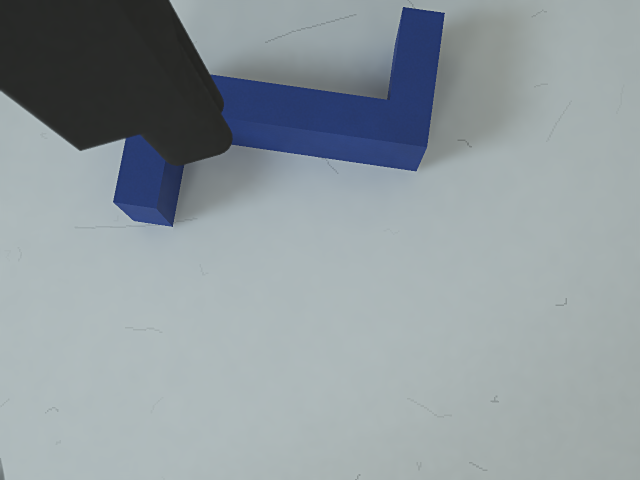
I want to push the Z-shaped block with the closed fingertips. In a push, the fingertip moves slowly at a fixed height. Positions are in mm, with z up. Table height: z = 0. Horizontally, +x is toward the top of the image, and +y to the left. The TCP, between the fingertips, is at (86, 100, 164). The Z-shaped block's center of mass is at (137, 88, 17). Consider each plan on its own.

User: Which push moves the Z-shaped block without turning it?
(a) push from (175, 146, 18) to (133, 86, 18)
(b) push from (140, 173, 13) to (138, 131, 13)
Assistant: (b)
